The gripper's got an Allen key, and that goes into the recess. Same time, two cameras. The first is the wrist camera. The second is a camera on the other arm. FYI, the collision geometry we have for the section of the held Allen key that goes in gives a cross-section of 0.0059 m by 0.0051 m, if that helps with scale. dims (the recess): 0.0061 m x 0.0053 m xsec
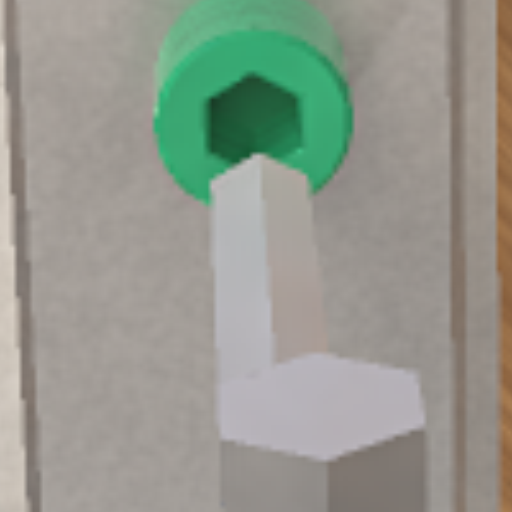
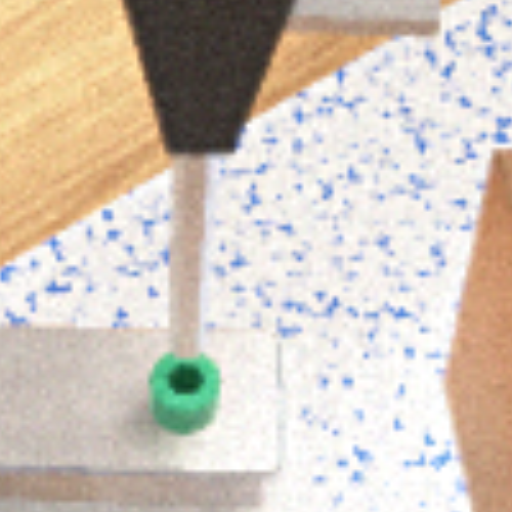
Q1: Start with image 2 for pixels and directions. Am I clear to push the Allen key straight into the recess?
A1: Yes. It's lined up and straight, so slide it straight in.
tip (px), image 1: [260, 201]
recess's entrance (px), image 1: [254, 125]
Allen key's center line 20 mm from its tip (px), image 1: [272, 373]
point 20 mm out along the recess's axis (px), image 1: [263, 274]
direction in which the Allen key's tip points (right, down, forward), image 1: [-0.13, -0.24, 0.96]
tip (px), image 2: [186, 344]
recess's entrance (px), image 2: [185, 379]
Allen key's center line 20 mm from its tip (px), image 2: [190, 272]
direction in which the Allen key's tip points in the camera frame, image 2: [-0.01, 0.55, 0.84]
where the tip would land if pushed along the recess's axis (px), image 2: [185, 379]
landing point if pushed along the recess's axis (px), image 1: [255, 126]
